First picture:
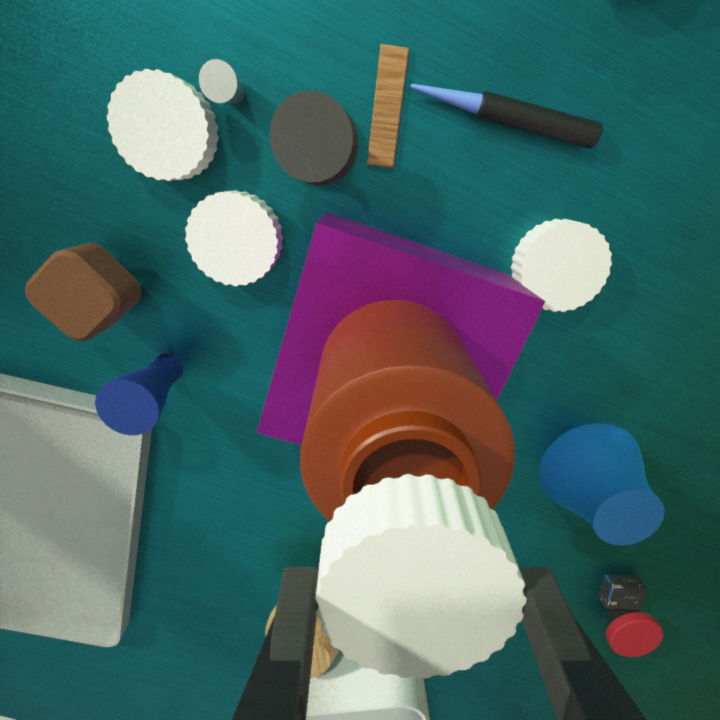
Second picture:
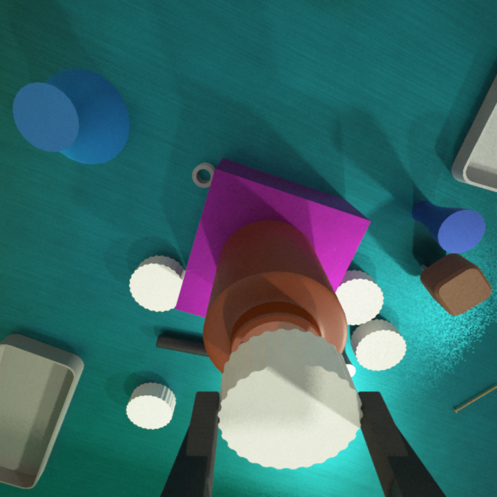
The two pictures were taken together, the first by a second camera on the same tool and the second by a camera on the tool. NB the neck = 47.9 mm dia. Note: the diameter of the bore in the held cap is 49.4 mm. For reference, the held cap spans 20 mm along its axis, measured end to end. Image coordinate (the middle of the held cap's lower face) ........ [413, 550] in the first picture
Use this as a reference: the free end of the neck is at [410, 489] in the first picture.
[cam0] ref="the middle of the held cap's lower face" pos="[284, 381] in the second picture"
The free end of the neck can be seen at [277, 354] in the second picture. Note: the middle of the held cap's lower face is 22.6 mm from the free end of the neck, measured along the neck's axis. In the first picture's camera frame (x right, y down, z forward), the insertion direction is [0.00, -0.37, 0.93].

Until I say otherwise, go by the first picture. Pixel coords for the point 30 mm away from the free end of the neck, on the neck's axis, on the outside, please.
[421, 557]

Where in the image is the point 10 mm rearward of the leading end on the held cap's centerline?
[416, 577]

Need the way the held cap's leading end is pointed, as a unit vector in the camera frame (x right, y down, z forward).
[0.01, -0.37, 0.93]

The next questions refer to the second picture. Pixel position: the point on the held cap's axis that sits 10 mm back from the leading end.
[287, 399]

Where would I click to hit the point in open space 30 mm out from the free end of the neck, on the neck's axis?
[282, 403]

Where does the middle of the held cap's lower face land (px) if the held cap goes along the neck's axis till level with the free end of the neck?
[280, 346]

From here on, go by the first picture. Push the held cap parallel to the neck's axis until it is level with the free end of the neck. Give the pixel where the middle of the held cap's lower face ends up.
[406, 501]

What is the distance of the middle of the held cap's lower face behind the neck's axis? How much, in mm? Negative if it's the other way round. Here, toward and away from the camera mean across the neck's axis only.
+4.6

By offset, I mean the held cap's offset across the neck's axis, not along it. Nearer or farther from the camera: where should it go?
nearer

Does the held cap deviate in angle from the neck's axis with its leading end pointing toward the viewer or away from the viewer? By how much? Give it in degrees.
0°
